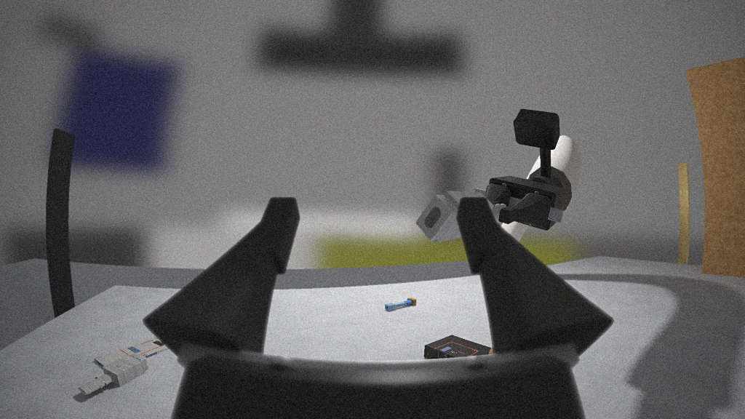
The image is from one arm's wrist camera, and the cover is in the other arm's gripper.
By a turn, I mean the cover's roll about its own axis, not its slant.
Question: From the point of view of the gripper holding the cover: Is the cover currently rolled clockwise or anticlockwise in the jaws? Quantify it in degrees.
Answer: 27° anticlockwise
